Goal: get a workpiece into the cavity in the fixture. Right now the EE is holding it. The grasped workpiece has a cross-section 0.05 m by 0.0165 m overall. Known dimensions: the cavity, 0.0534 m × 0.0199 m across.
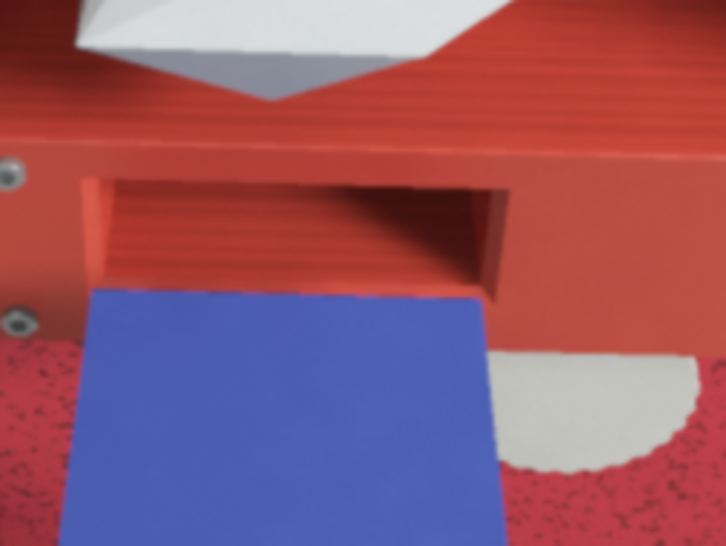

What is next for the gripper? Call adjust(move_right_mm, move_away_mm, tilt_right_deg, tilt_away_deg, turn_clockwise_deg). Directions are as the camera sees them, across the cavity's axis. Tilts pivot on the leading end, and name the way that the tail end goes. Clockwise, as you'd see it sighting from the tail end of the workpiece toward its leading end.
adjust(1.0, -1.2, 0, 0, 0)
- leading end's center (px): (285, 331)
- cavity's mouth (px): (293, 244)
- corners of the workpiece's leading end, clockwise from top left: (98, 288), (475, 298), (466, 373), (102, 364)
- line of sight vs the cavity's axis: 50 degrees
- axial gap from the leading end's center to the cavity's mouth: 13.3 mm
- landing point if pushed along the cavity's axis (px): (286, 250)
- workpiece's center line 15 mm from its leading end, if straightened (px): (284, 434)
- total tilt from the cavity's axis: 0 degrees
